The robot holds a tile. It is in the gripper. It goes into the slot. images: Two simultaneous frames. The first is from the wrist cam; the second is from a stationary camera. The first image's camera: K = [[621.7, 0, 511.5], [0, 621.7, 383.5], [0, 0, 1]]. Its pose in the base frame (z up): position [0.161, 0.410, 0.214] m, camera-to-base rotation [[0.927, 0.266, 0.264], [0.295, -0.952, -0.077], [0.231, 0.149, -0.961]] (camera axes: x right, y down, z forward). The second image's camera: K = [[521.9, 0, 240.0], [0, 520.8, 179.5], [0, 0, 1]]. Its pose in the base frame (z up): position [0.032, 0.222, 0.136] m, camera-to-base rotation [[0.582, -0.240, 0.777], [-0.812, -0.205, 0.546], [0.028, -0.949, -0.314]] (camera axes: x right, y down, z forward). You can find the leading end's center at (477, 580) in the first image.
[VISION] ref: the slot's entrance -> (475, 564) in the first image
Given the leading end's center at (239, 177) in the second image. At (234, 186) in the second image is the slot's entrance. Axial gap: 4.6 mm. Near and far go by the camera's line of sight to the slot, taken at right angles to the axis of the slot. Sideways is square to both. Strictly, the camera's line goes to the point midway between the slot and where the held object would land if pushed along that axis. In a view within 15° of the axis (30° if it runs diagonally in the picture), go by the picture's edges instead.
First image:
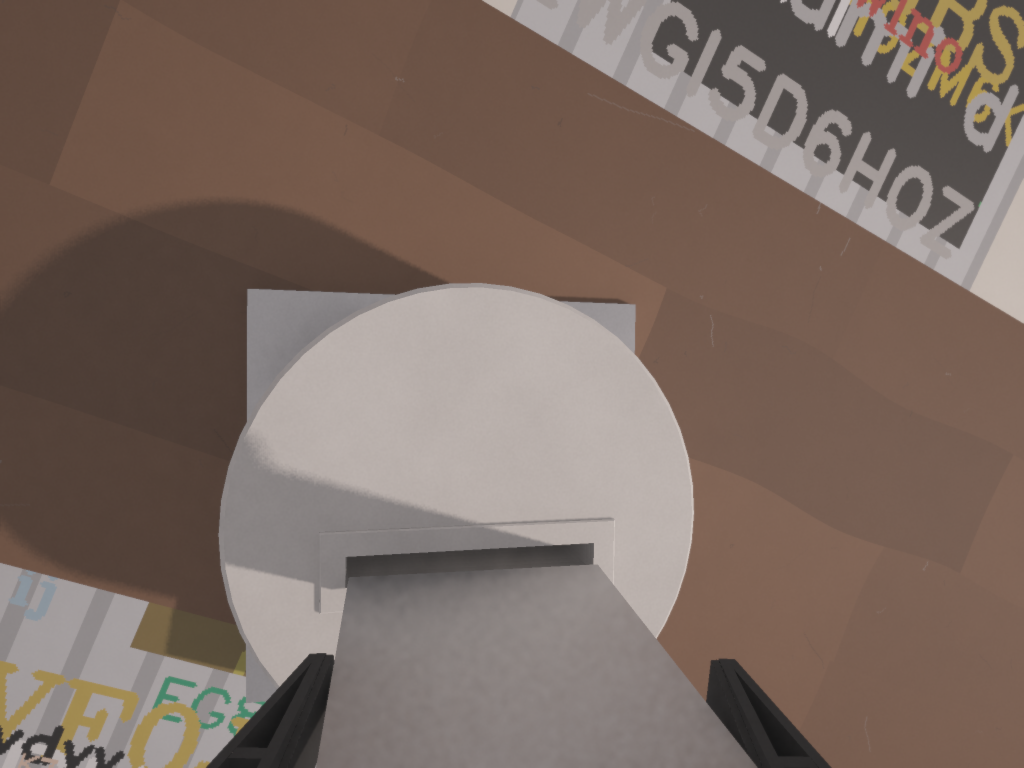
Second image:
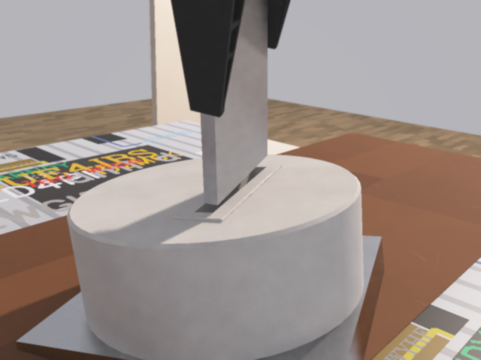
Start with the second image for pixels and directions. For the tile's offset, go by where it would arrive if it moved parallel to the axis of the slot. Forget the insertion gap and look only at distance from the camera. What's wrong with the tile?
Too close to the camera.
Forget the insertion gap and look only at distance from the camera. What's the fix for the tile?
Move it away from the camera.
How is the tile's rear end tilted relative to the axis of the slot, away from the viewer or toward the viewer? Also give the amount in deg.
toward, 5°
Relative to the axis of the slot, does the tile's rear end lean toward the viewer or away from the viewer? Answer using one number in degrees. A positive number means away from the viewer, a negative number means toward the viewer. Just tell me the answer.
-5
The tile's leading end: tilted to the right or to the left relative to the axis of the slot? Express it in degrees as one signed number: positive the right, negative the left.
-4
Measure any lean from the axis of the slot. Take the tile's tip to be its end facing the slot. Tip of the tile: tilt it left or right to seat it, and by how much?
Right by 4°
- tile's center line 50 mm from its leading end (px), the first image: (513, 700)
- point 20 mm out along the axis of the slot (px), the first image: (490, 590)
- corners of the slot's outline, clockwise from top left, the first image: (345, 556), (593, 542), (593, 571), (345, 587)
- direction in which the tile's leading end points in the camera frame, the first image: [-0.18, -0.12, 0.98]
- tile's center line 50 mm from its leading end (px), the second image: (237, 60)
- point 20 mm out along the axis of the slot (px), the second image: (230, 142)
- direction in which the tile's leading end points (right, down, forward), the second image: [0.02, 0.94, 0.35]
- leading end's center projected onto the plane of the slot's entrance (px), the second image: (240, 187)
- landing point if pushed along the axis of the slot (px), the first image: (474, 574)
